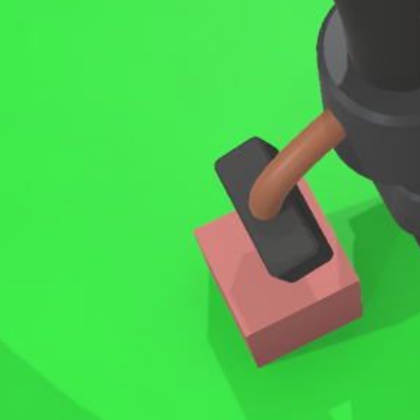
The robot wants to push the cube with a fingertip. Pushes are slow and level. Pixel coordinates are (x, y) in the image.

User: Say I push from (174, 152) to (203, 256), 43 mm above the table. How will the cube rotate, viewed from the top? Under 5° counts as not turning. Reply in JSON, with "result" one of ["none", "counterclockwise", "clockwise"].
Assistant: {"result": "counterclockwise"}

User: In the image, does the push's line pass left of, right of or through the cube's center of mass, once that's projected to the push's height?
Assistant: Left of it
